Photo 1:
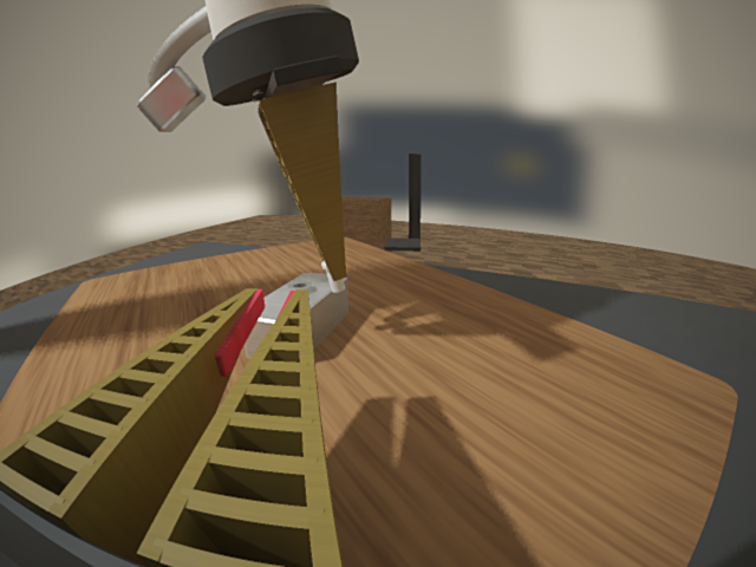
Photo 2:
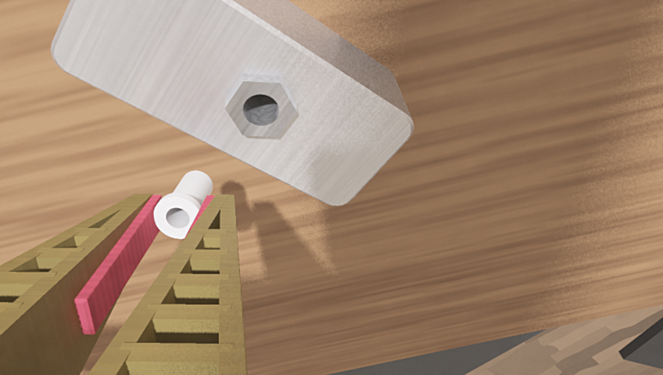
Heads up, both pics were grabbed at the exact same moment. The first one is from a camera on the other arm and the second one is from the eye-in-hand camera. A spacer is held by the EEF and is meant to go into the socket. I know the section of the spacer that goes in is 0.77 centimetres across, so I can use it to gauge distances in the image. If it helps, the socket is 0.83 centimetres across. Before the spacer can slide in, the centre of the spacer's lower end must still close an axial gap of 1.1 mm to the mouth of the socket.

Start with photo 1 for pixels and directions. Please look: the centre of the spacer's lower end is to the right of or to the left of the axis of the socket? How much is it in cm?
2.23 cm right
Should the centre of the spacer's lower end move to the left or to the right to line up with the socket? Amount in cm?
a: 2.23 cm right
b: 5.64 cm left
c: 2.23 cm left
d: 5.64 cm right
c
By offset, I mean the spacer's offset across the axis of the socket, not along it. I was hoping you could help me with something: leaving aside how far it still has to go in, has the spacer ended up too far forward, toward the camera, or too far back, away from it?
forward
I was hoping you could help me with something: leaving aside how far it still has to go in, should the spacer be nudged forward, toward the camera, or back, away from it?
back
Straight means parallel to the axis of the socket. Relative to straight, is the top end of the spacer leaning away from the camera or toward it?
It leans 8 degrees toward the camera.
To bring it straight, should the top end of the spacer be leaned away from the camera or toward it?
Lean it 8 degrees away from the camera.
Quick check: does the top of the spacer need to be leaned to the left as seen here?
No.
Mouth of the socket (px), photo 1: (300, 285)
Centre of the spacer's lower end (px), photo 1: (338, 288)
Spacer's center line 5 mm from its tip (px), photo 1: (336, 281)
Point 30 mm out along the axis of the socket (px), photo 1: (296, 236)
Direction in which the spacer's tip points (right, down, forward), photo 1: [0.19, 0.86, 0.47]
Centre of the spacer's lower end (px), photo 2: (197, 184)
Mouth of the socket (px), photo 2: (261, 110)
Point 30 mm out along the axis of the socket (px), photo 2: (258, 192)
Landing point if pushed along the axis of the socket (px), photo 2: (197, 182)
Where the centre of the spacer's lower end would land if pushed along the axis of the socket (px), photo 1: (338, 290)
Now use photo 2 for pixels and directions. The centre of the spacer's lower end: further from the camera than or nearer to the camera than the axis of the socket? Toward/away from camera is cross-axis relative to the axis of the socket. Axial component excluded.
Further
